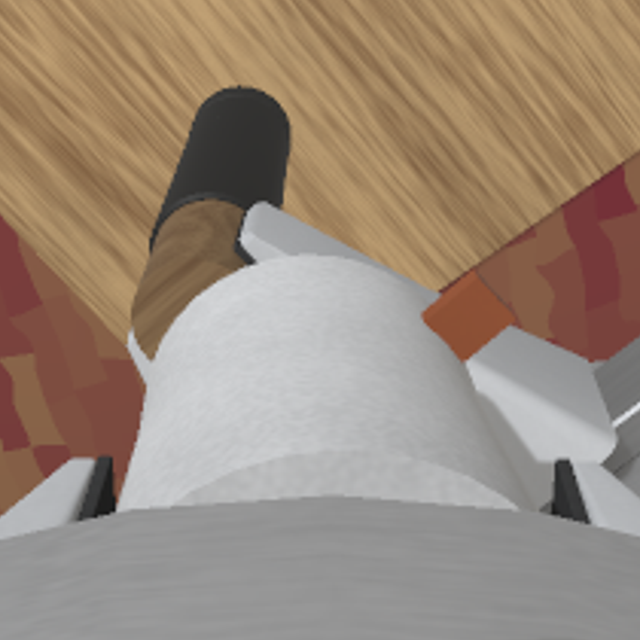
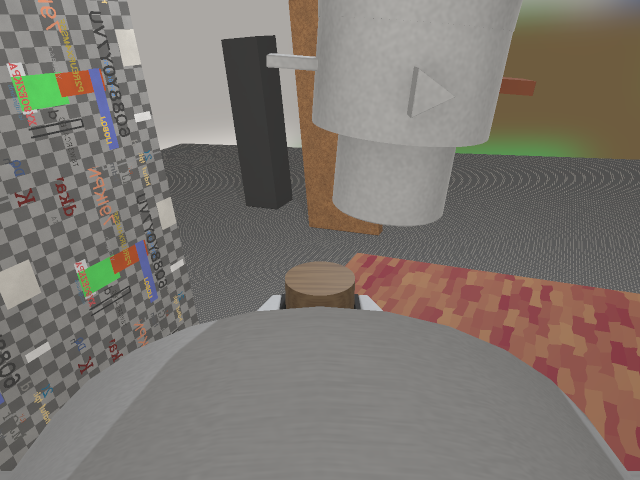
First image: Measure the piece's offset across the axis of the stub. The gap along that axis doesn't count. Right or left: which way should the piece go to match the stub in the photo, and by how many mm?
Left, 13 mm
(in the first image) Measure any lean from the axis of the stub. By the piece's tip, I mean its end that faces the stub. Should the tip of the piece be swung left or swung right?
It should be swung right.
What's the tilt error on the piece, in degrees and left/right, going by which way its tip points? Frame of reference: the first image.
3° left
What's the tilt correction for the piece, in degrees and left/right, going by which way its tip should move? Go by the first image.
3° right
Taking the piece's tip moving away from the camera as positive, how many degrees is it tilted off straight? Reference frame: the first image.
3°
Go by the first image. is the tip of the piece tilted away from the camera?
yes
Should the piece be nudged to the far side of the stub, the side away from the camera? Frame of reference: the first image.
Yes
